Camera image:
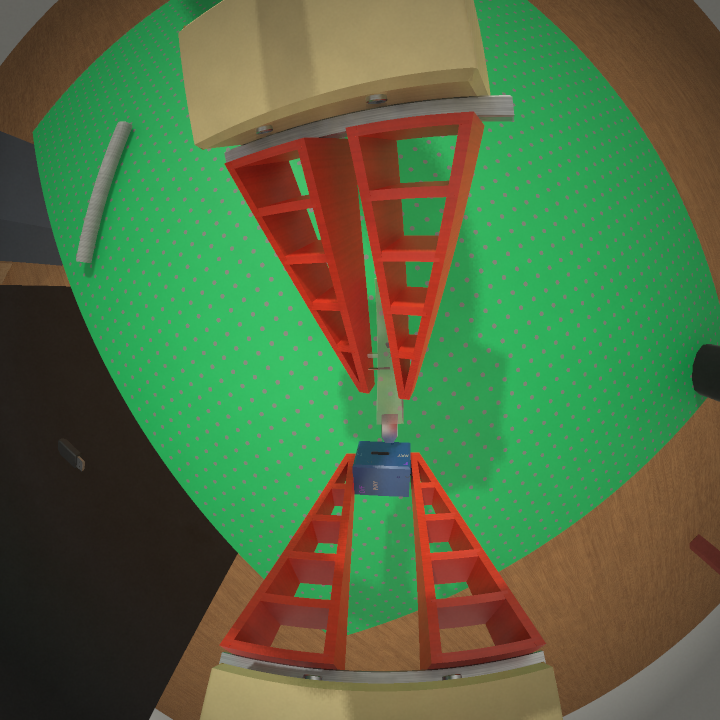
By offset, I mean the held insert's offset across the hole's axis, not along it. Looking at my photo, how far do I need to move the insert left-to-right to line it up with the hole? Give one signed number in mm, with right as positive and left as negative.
-4.0 mm

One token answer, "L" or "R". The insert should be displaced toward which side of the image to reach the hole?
L

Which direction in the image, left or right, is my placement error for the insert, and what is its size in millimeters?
Right, 4.0 mm

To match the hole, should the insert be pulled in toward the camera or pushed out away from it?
Pulled in

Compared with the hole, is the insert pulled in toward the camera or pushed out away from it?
Pushed out

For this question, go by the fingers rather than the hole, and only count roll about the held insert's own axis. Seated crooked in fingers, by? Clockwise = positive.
-26°
